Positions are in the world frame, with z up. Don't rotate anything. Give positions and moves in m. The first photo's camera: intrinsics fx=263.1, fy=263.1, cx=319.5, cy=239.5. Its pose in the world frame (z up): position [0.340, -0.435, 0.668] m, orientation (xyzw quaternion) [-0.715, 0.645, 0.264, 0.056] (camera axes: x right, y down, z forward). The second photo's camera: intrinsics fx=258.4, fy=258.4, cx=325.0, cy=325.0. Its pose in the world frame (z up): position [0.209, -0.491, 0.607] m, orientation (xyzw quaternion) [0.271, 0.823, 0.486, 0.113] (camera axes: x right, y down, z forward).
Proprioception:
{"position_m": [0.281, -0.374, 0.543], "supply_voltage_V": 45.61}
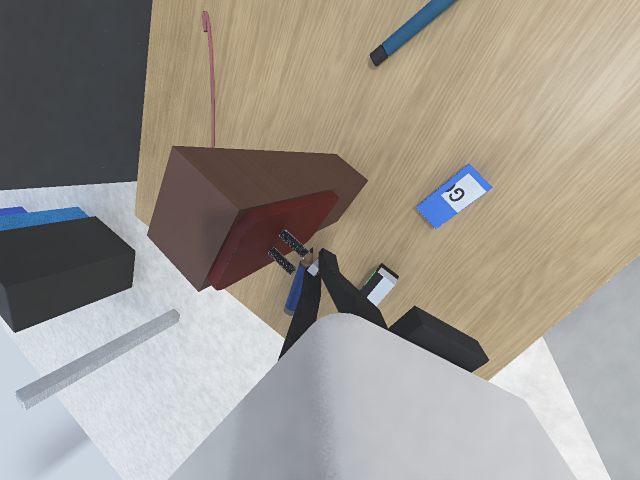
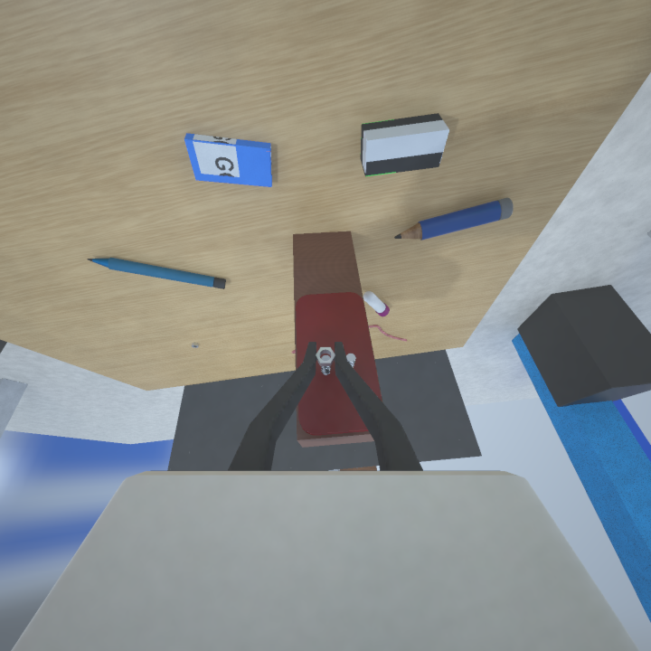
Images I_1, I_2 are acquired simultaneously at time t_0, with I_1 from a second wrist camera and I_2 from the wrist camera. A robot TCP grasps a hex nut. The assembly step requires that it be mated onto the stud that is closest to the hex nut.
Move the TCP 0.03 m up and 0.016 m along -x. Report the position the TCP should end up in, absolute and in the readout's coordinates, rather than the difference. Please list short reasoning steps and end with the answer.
Now at [0.281, -0.374, 0.543]
Move by [-0.016, 0.000, 0.030]
x: 0.281 - 0.016 = 0.265
y: -0.374 + 0.000 = -0.374
z: 0.543 + 0.030 = 0.573
Final answer: [0.265, -0.374, 0.573]
